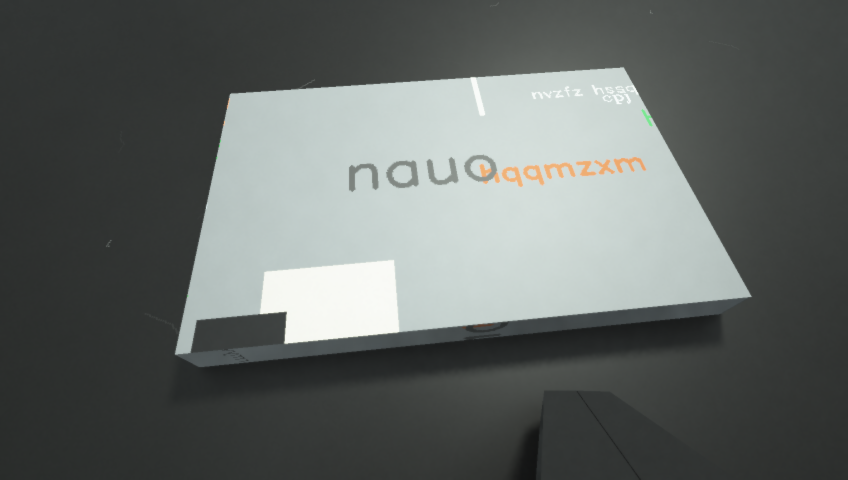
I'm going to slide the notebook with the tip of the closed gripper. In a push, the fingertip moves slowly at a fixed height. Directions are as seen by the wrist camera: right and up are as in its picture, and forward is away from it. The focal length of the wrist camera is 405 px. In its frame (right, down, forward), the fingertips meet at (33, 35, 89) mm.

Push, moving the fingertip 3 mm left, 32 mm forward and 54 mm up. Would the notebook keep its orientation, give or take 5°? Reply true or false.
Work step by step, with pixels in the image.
The push goes from (572, 402) to (521, 177).
In the image, it goes mostly up.
The center of mass is at (448, 191).
The push's line passes right of the center of mass.
Pushing up, right of the center of mass, turns it counterclockwise.
Answer: false
